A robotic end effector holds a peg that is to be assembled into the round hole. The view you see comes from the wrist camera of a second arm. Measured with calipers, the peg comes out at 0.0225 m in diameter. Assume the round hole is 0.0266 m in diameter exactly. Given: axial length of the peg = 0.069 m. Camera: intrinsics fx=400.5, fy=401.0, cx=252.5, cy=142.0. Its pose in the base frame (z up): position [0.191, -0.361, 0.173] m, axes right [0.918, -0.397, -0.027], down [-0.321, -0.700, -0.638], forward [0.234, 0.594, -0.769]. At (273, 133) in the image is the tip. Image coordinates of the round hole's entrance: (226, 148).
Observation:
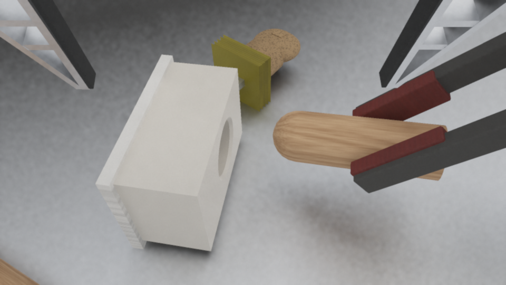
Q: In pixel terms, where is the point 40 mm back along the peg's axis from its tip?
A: (366, 144)

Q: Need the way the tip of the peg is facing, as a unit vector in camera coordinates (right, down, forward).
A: [-0.96, -0.12, 0.24]

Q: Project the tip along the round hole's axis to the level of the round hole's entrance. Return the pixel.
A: (226, 127)

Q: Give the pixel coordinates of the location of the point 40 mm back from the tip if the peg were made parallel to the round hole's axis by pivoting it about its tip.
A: (365, 144)

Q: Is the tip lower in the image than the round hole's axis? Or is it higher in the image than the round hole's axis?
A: Higher

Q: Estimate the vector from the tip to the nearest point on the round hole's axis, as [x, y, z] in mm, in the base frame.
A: [-2.6, -3.8, -9.3]

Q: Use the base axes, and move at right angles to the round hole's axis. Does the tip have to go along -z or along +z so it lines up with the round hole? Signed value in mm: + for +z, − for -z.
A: -9

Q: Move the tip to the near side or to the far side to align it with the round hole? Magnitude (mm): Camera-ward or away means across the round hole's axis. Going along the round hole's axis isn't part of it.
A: Can't tell exactly from this view: probably between 1 mm to the far side and 12 mm to the far side. A closer look or another angle would help.

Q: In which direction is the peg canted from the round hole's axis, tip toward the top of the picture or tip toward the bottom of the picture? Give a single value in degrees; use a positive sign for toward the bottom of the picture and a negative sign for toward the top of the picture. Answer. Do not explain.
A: 0

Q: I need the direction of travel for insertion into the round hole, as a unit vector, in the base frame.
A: [-0.83, 0.55, 0.00]

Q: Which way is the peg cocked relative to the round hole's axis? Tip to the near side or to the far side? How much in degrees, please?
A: Far side, 6 degrees

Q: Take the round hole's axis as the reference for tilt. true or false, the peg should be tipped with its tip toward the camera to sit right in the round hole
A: true
